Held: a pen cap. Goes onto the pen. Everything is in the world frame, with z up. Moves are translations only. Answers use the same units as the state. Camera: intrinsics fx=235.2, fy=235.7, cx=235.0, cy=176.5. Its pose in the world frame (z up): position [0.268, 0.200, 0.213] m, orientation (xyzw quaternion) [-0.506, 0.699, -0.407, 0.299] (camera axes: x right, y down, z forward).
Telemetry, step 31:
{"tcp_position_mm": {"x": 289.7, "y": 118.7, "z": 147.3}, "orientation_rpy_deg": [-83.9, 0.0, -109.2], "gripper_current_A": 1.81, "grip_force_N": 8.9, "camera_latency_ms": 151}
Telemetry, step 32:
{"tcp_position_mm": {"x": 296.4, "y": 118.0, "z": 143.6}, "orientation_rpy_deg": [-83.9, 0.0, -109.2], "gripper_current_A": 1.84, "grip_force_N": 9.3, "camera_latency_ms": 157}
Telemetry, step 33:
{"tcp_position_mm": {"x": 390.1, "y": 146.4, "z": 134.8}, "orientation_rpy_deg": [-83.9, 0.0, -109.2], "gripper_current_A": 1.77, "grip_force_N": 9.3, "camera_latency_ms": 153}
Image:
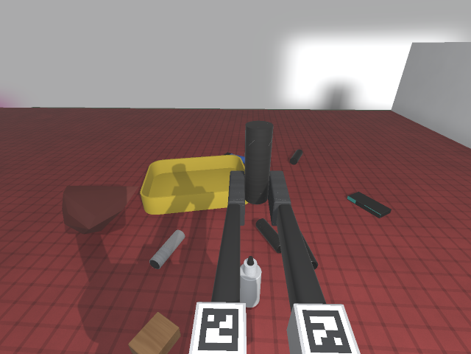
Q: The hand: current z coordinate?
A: 134.8
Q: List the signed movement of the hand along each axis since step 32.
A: {"x": 93.7, "y": 28.4, "z": -8.8}
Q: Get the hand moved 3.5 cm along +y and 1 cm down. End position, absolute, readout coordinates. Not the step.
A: {"x": 390.1, "y": 181.4, "z": 124.8}
